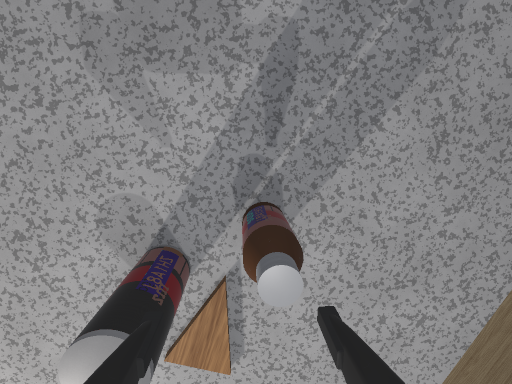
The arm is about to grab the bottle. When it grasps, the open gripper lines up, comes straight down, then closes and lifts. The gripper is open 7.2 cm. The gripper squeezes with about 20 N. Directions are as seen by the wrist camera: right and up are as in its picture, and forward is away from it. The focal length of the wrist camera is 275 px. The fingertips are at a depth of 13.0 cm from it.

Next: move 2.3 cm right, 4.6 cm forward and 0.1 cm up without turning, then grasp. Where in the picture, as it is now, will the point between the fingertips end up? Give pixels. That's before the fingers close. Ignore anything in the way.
[280, 282]

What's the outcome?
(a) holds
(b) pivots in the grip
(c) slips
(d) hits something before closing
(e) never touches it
a

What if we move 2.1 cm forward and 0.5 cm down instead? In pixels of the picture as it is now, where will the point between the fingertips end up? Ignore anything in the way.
[243, 307]

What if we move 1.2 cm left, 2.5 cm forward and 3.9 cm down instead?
[223, 365]

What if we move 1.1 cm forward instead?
[243, 306]

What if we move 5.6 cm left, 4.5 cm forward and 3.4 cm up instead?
[157, 230]
